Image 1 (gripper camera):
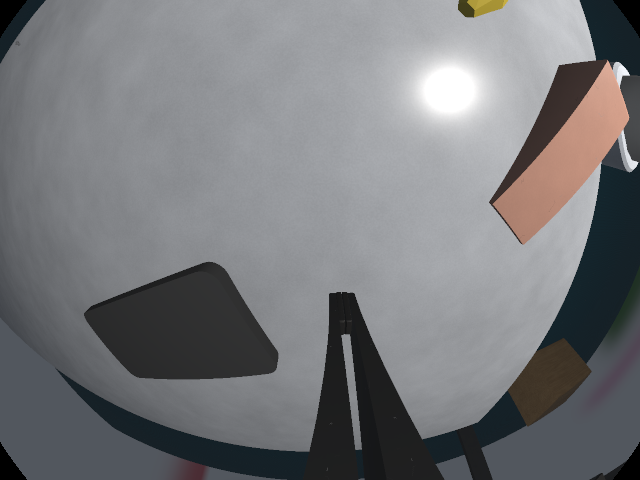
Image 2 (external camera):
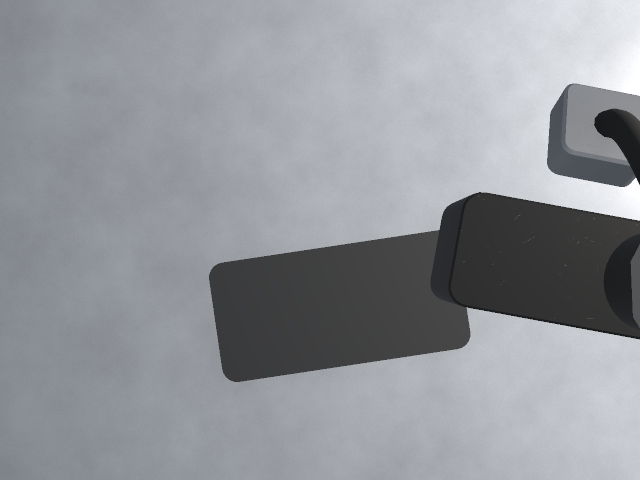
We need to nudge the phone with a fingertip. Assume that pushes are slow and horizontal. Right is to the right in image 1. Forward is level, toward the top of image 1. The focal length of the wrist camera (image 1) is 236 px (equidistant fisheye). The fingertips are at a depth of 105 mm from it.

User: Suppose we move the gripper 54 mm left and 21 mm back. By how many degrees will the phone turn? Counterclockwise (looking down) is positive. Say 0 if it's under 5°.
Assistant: 0

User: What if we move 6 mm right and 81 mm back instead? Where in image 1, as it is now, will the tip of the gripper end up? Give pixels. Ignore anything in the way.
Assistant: (344, 390)

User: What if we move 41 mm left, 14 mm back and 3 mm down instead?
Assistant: (258, 316)

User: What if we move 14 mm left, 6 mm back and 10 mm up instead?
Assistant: (309, 322)
